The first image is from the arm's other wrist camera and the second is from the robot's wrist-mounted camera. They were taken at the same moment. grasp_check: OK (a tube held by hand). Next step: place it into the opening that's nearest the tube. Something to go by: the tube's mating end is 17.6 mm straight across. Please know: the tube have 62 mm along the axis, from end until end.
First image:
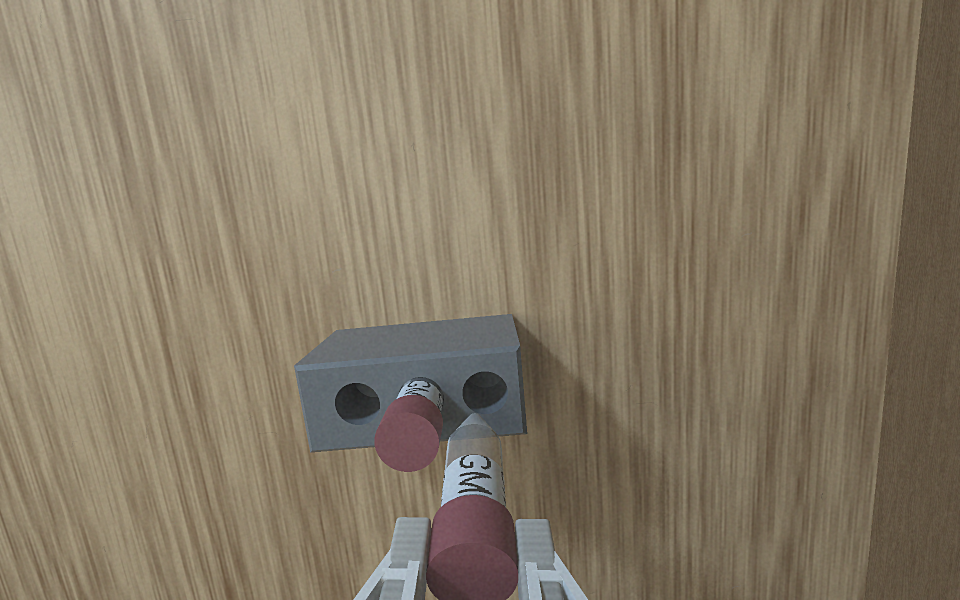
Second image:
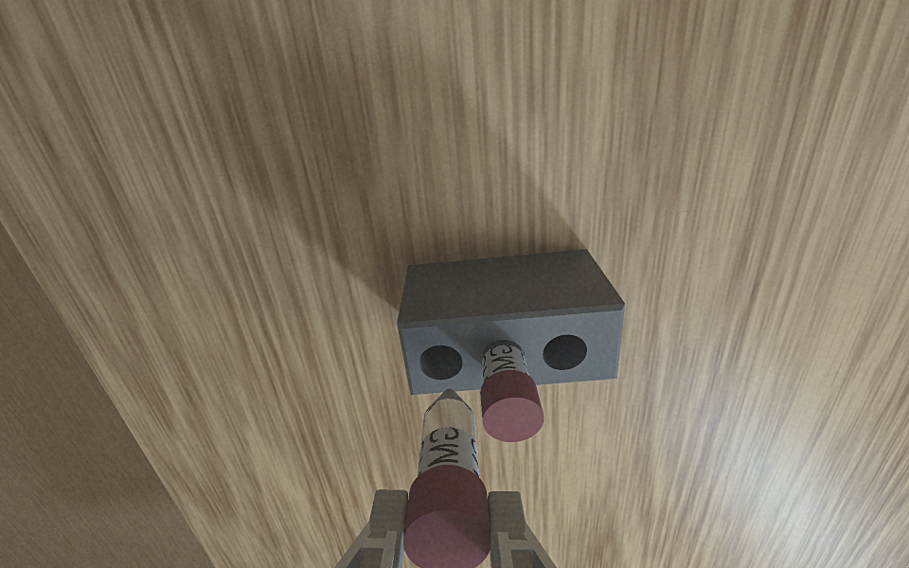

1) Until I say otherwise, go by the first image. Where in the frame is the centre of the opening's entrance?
(485, 392)
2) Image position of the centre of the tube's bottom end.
(474, 418)
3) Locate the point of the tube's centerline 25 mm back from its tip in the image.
(474, 466)
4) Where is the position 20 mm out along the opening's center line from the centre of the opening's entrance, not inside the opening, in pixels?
(485, 415)
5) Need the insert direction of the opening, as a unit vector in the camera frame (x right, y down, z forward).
[0.01, -0.20, 0.98]
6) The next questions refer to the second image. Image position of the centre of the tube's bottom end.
(449, 393)
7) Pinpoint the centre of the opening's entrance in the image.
(440, 362)
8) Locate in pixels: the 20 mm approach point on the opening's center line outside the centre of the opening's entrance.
(439, 396)
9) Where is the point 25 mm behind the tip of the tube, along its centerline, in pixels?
(449, 438)
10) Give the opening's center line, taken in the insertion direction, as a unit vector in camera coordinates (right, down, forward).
[-0.01, -0.47, 0.88]
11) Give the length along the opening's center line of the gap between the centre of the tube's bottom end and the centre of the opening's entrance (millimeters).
20
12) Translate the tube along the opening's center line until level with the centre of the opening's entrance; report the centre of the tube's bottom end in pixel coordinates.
(449, 360)
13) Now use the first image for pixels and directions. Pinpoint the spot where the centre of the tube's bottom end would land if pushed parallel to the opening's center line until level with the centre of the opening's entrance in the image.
(475, 395)
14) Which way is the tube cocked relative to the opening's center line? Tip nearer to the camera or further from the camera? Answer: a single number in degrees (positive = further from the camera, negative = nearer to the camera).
-8.3
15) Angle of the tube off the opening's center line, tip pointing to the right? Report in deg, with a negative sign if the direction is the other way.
-0.6
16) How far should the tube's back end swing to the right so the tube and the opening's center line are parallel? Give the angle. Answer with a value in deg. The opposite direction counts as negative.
-0.6
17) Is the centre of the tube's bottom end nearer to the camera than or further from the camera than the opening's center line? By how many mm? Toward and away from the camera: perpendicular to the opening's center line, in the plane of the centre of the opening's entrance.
1 mm further
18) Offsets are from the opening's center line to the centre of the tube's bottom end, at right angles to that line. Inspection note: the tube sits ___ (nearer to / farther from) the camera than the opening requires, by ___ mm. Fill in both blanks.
Farther from, 1 mm
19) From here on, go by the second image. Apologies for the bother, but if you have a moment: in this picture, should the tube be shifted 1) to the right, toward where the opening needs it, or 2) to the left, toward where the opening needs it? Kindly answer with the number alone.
2
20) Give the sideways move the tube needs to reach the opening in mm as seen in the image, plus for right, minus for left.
-4 mm
